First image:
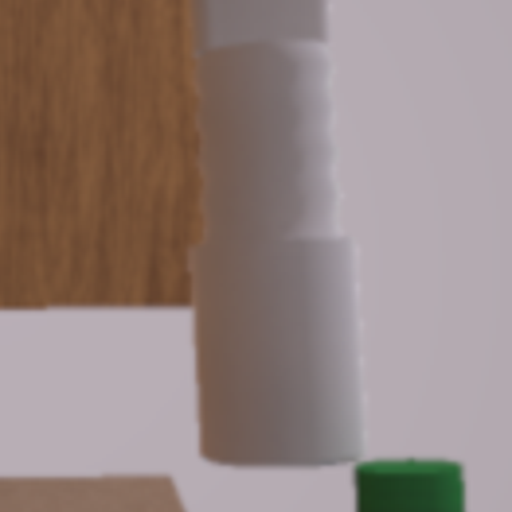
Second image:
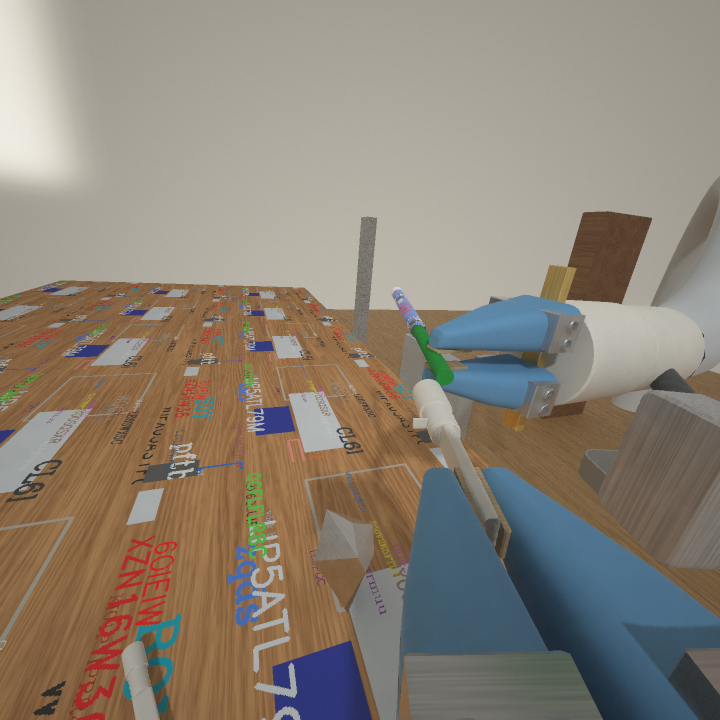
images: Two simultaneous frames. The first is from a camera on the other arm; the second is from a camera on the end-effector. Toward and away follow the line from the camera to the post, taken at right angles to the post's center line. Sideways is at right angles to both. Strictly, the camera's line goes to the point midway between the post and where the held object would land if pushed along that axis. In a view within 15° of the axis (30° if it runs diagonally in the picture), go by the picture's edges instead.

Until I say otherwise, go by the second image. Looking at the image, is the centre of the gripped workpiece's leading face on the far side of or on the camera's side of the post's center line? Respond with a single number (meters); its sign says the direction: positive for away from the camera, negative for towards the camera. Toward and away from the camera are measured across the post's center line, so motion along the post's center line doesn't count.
+0.0022

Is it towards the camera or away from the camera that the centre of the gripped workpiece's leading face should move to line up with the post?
towards
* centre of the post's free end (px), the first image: [407, 465]
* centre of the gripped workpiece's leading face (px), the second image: [426, 391]
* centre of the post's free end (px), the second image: [445, 377]
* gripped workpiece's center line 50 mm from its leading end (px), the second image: [470, 490]
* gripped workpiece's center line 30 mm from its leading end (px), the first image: [260, 23]
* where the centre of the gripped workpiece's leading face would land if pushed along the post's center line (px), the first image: [282, 459]

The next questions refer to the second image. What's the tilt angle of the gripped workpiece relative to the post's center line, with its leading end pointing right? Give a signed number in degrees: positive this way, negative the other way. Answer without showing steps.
-1
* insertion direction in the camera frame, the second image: [-0.01, -0.39, 0.92]
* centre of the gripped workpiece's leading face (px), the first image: [282, 456]
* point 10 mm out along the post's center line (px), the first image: [398, 310]
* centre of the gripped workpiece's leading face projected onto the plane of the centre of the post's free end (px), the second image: [426, 391]
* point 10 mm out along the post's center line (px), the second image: [452, 390]
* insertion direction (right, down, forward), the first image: [0.05, 1.00, -0.02]
